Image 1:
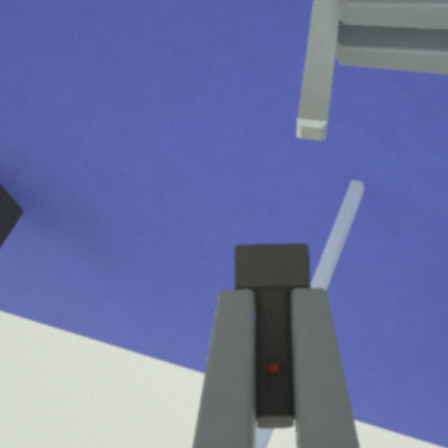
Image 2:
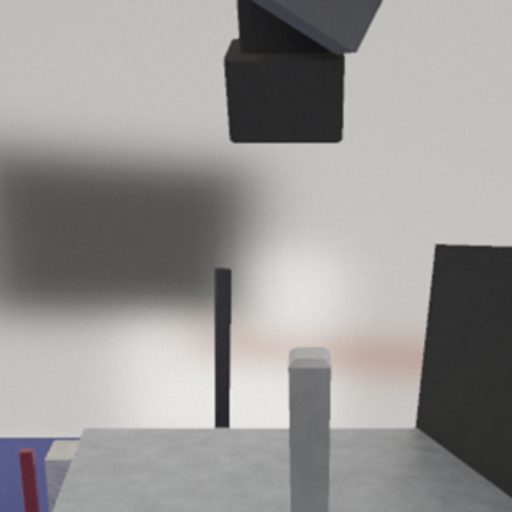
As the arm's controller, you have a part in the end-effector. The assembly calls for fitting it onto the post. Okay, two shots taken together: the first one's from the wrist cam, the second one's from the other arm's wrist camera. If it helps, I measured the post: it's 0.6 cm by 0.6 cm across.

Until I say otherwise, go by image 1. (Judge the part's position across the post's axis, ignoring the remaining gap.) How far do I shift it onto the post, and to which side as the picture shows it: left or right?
4.4 mm to the right
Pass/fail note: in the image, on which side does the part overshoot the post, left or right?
Left
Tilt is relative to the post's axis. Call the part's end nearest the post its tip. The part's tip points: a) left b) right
a
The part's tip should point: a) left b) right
b
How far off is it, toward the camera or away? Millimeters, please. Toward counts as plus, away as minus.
-3.0 mm
